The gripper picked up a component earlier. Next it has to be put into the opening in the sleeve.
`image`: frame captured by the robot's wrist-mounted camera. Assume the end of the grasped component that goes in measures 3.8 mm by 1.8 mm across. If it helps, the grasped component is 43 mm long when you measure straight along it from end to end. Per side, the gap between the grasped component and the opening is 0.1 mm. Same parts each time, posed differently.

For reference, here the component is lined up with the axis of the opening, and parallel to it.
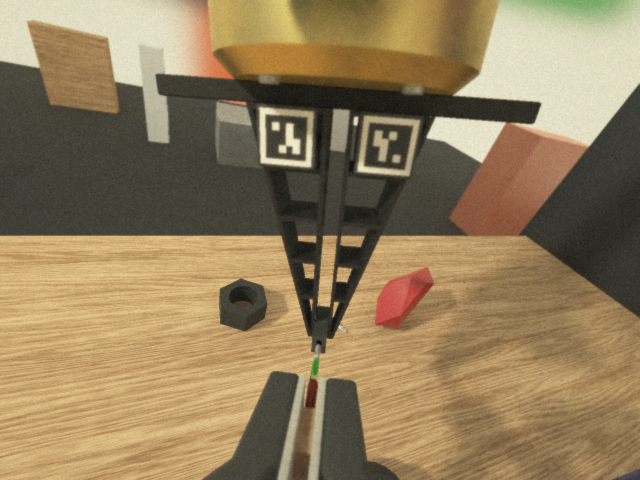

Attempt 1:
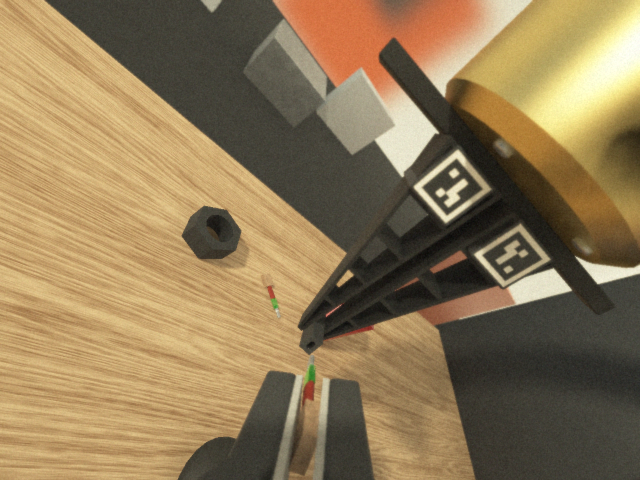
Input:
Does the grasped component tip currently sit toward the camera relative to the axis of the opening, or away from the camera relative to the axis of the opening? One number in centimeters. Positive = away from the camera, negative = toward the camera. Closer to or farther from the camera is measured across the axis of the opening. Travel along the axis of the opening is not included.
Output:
0.34
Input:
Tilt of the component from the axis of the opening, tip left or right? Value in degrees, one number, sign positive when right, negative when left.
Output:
-3
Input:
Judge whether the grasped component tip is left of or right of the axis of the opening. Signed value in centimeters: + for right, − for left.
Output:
0.11
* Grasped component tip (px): (311, 359)
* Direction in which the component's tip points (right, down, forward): [0.00, -0.09, 1.00]
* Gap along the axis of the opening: 0.37 cm

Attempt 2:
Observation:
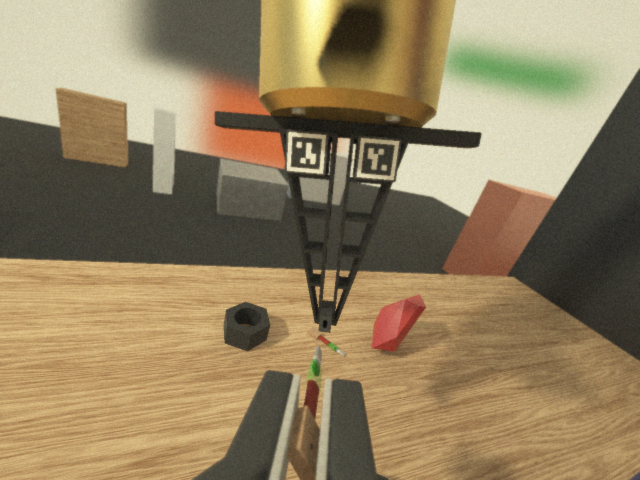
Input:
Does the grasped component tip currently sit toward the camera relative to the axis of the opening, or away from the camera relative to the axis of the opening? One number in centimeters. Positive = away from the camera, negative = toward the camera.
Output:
0.11
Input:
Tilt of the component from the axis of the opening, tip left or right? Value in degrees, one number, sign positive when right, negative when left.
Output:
0
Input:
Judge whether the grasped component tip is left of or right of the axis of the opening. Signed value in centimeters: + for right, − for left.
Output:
-0.11
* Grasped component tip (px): (318, 350)
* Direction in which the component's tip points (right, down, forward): [0.08, -0.25, 0.97]
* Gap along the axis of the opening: 2.30 cm

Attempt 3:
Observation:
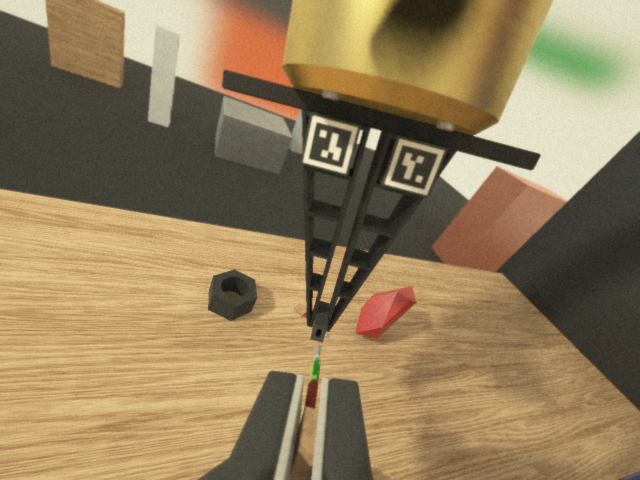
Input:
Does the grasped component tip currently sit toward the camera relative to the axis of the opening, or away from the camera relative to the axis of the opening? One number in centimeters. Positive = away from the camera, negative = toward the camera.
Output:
-0.15
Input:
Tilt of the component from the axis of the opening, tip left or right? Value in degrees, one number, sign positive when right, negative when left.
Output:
1
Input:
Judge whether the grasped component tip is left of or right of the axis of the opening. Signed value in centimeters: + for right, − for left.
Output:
0.06
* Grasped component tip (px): (318, 348)
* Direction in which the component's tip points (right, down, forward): [0.07, -0.28, 0.96]
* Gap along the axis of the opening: 1.28 cm
